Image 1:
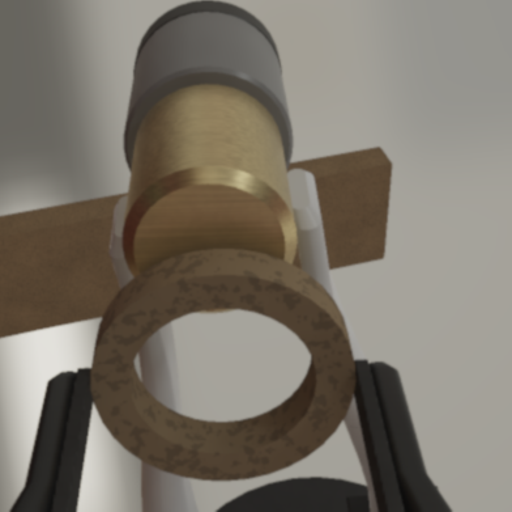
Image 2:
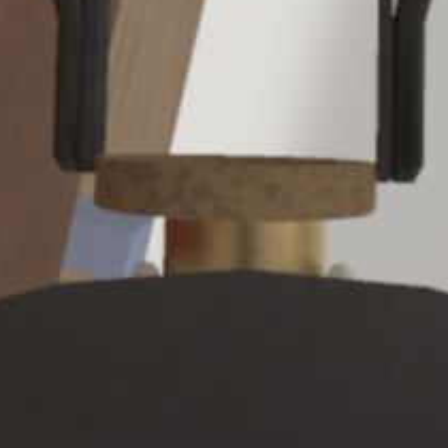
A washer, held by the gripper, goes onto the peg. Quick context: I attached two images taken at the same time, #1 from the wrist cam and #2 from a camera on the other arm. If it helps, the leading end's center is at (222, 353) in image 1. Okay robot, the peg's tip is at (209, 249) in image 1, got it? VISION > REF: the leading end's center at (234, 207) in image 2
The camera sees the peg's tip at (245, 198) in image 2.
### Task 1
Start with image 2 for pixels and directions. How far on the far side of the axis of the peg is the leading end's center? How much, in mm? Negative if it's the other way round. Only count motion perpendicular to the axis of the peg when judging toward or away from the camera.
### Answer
-15.9
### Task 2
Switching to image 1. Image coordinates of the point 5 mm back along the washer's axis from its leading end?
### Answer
(223, 380)
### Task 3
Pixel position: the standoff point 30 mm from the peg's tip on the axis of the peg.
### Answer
(211, 434)
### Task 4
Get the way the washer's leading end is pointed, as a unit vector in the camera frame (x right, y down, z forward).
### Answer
[-0.02, -0.44, 0.90]
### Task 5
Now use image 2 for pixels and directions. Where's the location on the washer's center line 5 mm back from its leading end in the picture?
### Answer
(235, 164)
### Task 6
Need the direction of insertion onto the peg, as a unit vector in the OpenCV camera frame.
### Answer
[-0.02, 1.00, -0.07]
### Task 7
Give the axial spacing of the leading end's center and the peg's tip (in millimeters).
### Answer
0.2 mm
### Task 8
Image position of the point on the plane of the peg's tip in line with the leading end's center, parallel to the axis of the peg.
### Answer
(234, 208)
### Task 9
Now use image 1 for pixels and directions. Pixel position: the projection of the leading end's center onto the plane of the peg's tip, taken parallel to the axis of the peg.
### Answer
(222, 353)
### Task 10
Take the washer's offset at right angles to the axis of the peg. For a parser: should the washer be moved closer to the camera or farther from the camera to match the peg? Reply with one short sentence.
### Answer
It should be moved closer to the camera.
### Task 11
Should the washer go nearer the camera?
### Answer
Yes
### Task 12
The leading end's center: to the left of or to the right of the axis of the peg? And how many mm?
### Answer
Right, 1.3 mm
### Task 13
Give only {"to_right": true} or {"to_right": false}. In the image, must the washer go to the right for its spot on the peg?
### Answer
{"to_right": false}
